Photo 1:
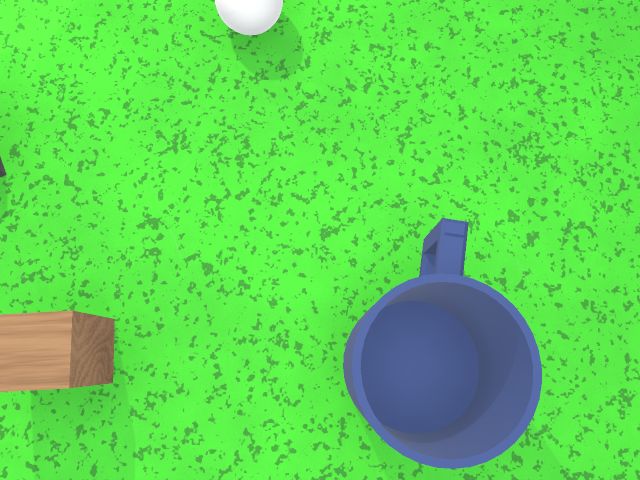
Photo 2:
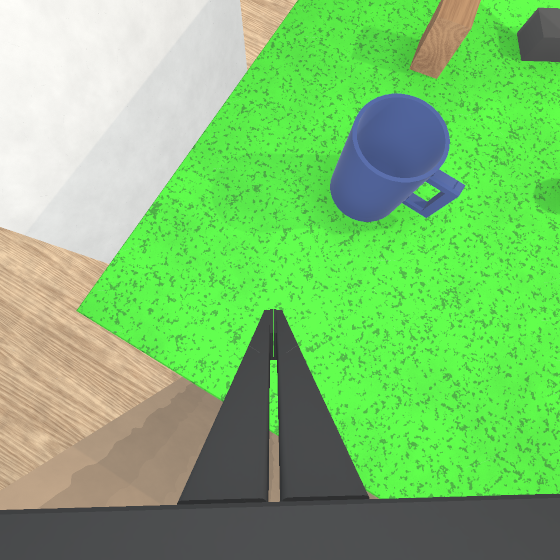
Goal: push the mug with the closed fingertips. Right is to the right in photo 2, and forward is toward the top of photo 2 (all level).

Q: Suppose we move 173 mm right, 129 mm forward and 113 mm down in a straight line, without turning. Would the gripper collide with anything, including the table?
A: Yes.
